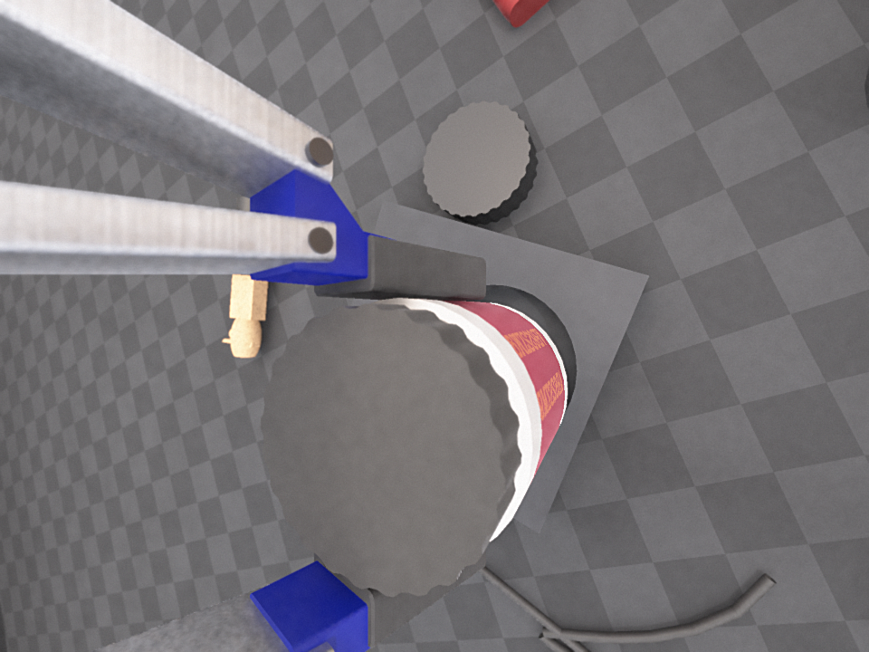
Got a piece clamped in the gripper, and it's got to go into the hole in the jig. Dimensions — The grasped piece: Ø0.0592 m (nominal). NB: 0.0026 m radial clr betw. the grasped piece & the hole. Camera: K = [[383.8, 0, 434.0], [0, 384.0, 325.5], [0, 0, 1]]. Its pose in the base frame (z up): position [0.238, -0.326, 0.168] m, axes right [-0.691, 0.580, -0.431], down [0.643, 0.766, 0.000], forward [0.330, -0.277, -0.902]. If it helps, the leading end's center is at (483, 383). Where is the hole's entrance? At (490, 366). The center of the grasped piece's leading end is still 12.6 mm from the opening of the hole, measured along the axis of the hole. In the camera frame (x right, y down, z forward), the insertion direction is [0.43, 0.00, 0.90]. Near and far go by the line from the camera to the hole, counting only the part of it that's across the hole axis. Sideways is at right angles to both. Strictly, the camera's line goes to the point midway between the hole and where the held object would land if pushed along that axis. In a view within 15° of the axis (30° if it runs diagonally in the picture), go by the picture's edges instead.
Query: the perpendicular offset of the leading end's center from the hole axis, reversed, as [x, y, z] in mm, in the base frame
[-2.5, -4.6, 0.0]
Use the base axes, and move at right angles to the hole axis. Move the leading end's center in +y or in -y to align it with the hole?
-y
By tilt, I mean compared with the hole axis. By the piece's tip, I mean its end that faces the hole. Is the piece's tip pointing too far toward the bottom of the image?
No
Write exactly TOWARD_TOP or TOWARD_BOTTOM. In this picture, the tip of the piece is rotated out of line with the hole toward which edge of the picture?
TOWARD_TOP
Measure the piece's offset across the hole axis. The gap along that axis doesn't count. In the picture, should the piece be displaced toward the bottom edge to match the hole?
No
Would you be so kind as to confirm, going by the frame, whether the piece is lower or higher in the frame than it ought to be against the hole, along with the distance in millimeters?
Lower, 5.2 mm
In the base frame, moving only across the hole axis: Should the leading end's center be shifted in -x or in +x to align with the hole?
-x
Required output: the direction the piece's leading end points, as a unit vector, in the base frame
[-0.03, -0.03, -1.00]
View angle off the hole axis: 18°
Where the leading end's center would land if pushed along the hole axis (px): (493, 379)
